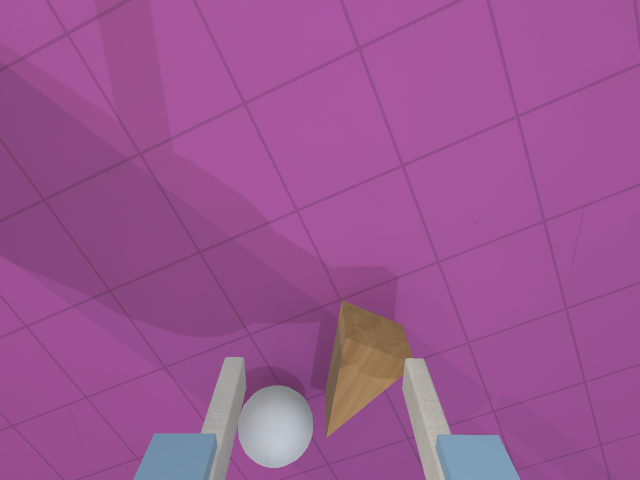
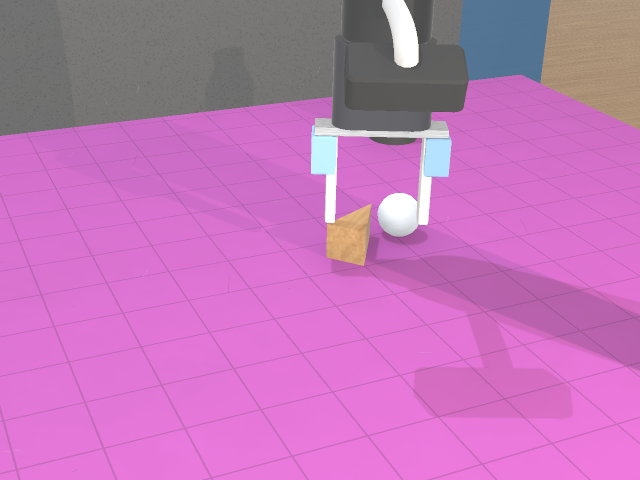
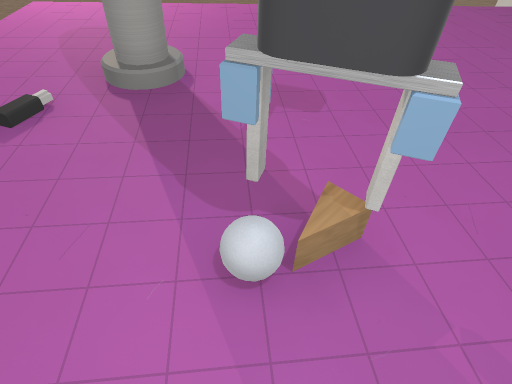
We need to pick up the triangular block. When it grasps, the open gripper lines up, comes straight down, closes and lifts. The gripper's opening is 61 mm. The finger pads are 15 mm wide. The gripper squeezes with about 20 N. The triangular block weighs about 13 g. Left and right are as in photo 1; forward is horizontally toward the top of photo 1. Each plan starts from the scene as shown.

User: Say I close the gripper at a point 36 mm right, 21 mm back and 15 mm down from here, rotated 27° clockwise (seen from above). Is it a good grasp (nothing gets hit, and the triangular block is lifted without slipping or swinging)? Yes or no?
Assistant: No

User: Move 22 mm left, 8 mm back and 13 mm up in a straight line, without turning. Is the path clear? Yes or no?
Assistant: Yes

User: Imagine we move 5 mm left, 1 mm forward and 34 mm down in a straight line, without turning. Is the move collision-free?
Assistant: No.

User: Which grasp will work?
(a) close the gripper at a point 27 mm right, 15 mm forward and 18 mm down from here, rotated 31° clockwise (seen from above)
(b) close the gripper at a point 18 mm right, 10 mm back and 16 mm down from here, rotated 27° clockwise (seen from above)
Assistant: (b)

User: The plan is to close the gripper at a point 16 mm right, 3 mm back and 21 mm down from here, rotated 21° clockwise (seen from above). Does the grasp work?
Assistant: Yes.

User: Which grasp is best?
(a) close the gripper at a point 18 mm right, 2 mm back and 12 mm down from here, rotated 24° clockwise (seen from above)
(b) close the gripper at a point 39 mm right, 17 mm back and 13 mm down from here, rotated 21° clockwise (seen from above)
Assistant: (a)

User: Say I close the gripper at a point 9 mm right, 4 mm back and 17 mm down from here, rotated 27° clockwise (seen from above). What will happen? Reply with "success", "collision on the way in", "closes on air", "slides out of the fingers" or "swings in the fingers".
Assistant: success

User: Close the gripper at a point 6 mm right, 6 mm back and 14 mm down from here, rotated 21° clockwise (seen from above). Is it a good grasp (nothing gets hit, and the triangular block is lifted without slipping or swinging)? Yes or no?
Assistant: Yes

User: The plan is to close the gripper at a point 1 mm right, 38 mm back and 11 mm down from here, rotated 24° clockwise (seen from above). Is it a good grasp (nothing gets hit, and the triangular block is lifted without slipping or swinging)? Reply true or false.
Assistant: false
